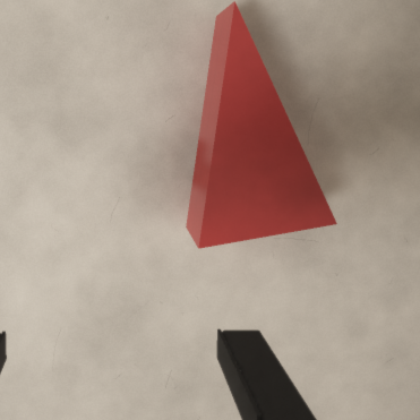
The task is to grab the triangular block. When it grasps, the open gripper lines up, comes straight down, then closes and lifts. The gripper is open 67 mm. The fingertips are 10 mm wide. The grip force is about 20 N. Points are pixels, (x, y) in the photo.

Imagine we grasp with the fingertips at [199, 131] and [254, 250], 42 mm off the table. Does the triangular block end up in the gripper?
No
